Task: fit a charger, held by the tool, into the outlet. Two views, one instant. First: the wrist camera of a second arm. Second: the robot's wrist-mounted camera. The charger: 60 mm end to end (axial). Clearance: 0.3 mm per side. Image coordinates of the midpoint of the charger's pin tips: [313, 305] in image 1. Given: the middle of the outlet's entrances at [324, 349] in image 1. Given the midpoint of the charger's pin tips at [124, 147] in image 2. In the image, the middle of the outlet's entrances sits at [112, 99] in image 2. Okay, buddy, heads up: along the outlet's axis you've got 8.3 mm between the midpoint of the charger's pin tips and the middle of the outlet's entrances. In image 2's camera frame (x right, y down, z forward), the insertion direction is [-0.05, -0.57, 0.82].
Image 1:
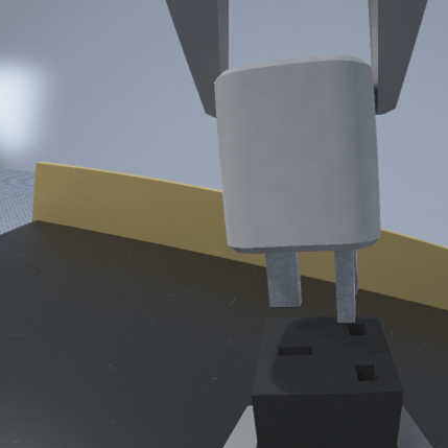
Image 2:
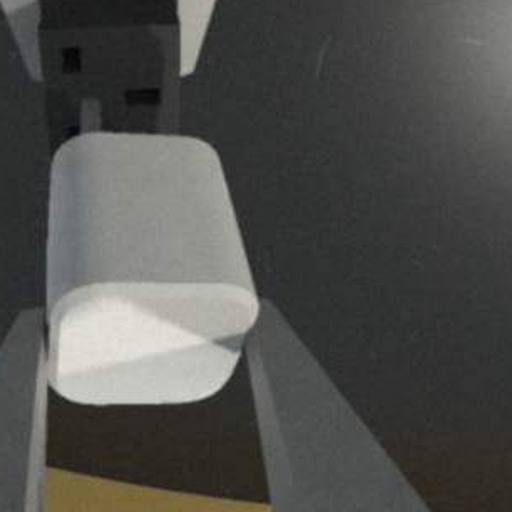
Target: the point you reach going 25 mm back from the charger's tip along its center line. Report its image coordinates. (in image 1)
[307, 212]

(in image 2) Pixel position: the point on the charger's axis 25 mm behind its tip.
[133, 220]

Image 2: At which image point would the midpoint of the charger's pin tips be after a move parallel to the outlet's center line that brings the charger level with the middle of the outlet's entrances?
[123, 129]

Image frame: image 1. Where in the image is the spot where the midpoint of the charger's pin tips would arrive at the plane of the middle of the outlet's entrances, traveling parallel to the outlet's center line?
[314, 333]

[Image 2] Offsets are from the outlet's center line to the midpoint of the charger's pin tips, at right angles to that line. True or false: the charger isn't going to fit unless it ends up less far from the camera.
True

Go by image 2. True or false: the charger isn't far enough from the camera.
False

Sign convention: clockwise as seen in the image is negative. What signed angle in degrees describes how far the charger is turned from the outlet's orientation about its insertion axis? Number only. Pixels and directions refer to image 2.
-8

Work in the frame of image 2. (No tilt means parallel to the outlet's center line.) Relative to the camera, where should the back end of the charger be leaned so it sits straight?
Toward the camera

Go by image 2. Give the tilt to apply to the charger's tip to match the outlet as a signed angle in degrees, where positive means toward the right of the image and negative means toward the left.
+2°

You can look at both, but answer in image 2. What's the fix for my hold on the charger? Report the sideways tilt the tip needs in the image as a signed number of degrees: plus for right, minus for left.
2°

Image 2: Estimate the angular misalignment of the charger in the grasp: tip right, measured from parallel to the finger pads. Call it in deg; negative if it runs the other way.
-2
